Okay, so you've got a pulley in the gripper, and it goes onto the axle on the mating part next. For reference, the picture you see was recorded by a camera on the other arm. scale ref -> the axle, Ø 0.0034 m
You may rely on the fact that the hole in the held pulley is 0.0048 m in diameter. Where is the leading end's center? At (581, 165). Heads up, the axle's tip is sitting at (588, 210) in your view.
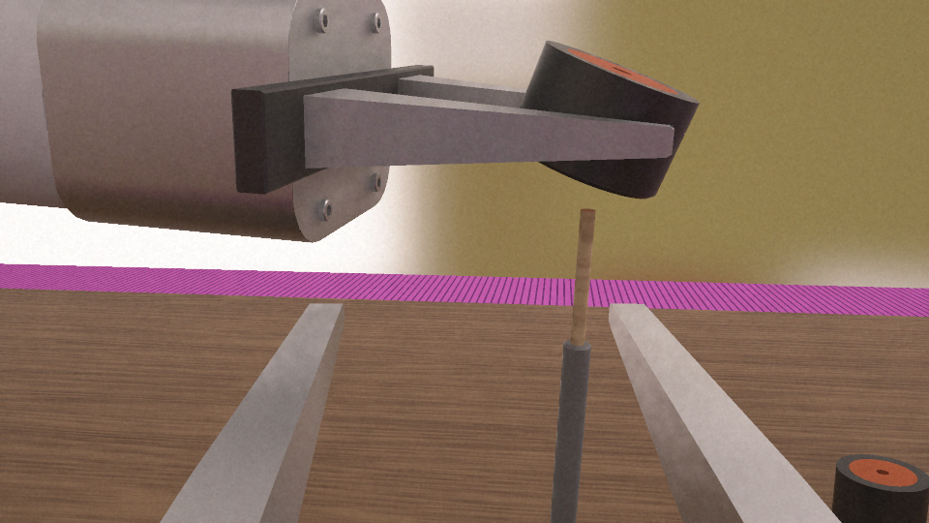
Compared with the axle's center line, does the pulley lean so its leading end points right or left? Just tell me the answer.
left

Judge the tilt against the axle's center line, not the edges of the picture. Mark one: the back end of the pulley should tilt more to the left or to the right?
left

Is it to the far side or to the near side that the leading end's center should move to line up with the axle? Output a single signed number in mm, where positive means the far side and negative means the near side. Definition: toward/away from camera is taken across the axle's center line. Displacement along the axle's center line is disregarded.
0.6

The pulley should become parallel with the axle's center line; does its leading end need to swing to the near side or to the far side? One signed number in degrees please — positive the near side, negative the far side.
2
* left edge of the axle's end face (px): (580, 209)
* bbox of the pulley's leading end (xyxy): [508, 133, 654, 200]
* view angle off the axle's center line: 77°
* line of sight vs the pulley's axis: 79°
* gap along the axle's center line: 10.2 mm
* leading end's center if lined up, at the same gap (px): (591, 165)
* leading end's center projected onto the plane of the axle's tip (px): (578, 210)
